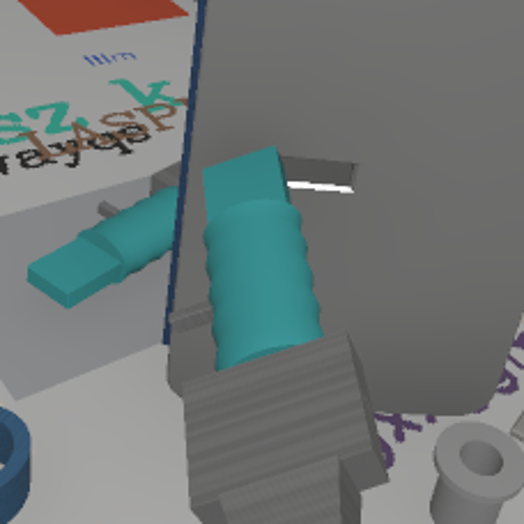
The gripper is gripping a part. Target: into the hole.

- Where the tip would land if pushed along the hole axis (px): (243, 162)
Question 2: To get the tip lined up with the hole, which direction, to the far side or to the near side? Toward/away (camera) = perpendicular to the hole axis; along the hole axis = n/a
Far side
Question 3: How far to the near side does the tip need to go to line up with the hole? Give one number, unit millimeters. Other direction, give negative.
-3.6
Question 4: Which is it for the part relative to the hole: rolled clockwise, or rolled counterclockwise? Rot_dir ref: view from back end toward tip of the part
Counterclockwise
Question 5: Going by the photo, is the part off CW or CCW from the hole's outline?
It's off 27° CCW.
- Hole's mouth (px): (313, 174)
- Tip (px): (243, 165)
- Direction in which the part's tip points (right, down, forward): [-0.20, -0.64, 0.74]
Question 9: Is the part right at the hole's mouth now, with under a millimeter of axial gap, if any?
Yes
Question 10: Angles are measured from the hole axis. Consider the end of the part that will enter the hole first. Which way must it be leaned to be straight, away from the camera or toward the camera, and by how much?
Away from the camera, 10°
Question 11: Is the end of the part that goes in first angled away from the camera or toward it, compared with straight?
toward
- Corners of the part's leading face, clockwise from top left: (204, 168), (273, 145), (281, 161), (212, 184)
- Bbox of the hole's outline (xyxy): [273, 158, 354, 189]
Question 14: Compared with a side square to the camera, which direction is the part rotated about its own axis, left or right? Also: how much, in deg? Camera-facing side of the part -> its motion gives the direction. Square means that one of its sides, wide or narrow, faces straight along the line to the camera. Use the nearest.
Left, 13°
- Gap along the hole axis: 0.9 mm
